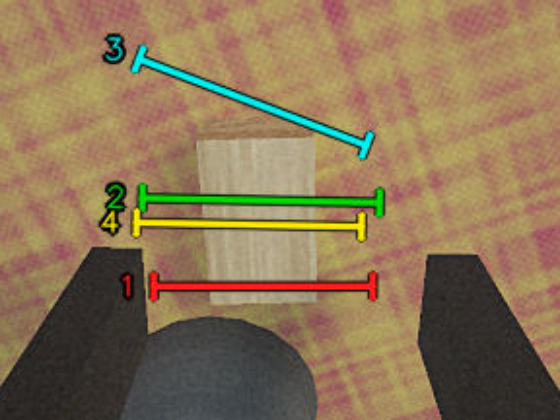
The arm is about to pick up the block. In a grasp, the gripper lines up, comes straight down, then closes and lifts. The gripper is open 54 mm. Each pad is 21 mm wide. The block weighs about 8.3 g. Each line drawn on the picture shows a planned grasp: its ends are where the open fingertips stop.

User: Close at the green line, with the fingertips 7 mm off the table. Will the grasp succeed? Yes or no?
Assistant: Yes
